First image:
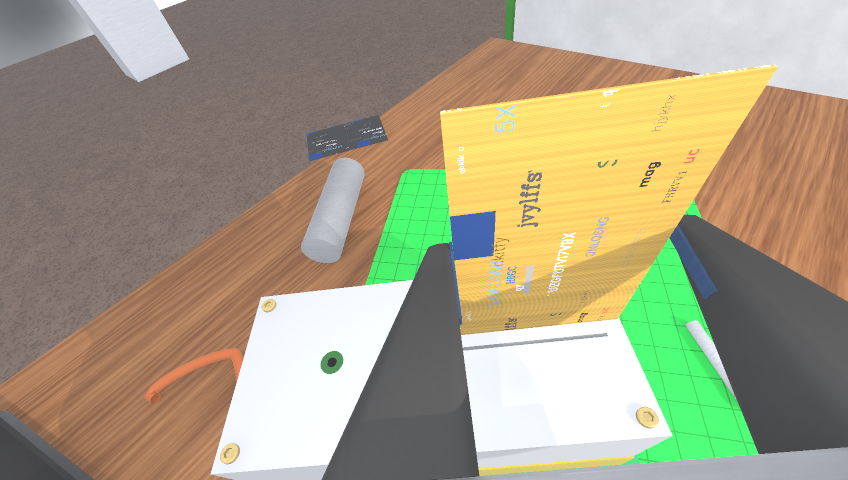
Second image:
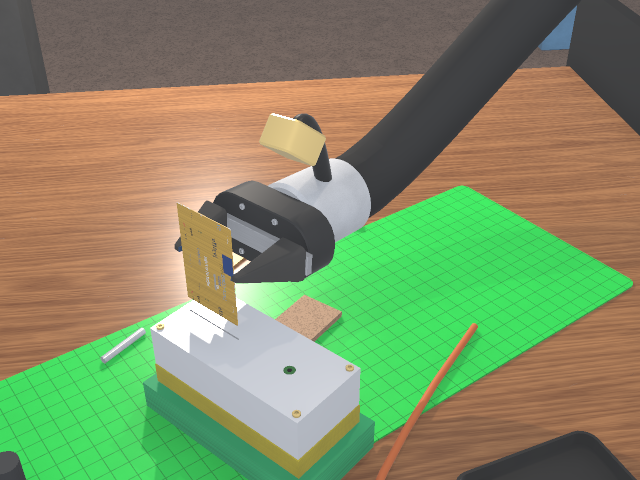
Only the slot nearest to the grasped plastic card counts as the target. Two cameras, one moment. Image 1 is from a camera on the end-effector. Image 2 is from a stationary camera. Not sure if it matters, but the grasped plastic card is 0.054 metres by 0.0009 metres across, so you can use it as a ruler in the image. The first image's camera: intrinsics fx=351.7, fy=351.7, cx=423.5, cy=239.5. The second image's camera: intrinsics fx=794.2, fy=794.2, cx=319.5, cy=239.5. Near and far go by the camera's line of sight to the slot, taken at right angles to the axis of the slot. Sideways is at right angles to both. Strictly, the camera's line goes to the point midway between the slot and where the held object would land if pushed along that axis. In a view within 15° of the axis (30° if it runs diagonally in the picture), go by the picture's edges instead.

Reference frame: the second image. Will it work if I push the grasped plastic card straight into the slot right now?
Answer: Yes. It's lined up and straight, so guide it straight in.

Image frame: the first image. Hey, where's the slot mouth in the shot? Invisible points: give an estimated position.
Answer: (534, 341)

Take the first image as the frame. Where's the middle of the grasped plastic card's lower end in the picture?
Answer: (537, 326)

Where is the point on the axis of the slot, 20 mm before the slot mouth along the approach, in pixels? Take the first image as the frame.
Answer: (541, 316)

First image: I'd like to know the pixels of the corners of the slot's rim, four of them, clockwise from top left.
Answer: (464, 347), (604, 333), (605, 336), (465, 350)

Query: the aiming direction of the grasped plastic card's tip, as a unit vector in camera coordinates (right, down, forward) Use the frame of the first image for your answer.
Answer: [0.12, 0.64, 0.76]

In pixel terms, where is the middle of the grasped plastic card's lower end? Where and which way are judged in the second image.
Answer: (212, 310)

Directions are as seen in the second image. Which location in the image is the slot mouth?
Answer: (213, 324)

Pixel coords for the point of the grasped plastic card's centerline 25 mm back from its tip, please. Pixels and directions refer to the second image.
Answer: (209, 284)

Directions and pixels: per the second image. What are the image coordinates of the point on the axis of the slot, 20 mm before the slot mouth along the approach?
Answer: (211, 303)

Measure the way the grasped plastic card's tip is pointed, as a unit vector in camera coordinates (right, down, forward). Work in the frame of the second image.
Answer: [0.00, 0.82, 0.57]

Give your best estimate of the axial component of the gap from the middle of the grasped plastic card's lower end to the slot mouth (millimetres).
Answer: 13.3 mm

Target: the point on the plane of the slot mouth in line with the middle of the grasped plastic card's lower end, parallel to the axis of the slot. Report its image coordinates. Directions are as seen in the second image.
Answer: (213, 324)

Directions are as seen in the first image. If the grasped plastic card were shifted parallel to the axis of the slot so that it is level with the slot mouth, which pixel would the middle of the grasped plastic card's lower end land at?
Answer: (533, 342)
